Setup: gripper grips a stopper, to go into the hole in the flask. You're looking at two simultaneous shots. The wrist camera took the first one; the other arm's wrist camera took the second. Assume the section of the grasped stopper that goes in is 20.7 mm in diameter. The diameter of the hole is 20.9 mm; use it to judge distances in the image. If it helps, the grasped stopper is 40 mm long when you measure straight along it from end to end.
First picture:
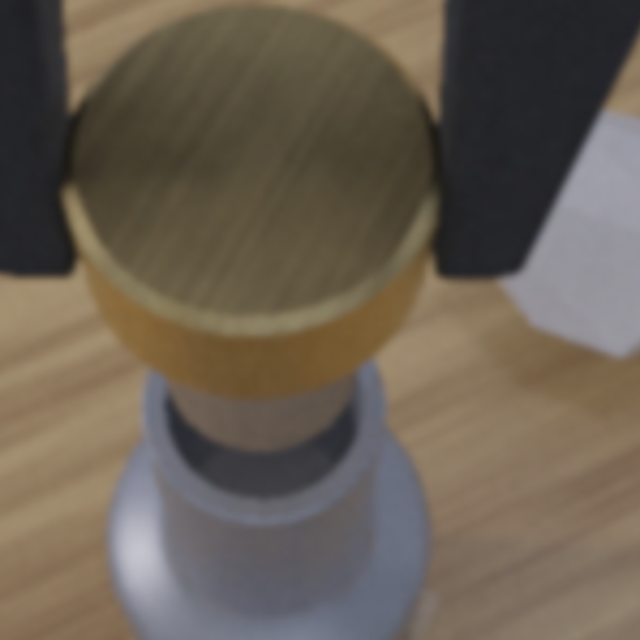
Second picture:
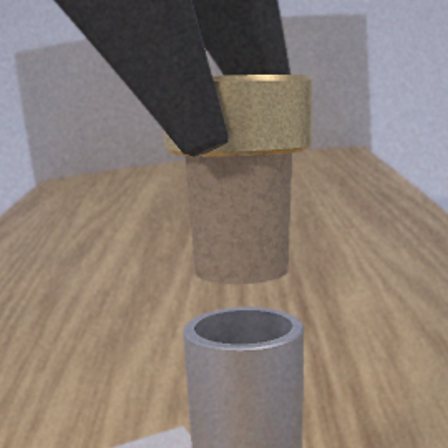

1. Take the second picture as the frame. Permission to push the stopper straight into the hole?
Yes. It's lined up and straight, so push it straight in.
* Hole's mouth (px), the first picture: (263, 401)
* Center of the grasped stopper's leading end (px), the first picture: (261, 356)
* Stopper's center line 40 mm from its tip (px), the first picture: (252, 152)
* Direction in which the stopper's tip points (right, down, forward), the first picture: [0.00, 0.50, 0.87]
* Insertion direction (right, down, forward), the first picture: [0.00, 0.50, 0.87]
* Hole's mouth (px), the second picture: (243, 326)
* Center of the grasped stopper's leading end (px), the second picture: (241, 270)
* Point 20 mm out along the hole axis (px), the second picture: (240, 234)
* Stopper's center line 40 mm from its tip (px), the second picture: (237, 76)
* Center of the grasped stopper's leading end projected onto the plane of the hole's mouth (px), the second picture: (243, 326)
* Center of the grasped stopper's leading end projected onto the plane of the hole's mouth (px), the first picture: (263, 401)
